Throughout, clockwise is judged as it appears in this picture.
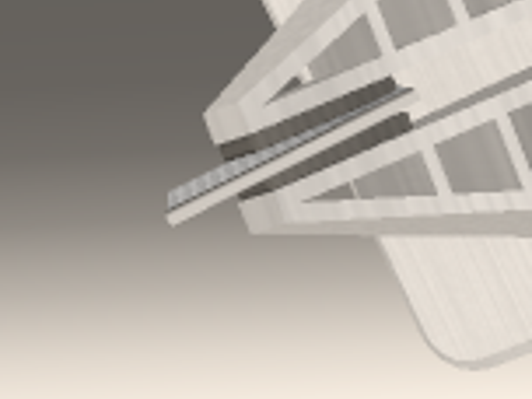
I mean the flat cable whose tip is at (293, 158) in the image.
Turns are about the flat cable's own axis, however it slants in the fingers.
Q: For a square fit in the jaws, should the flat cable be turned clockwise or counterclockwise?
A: Clockwise
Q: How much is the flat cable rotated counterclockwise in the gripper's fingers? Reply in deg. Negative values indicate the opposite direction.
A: 6
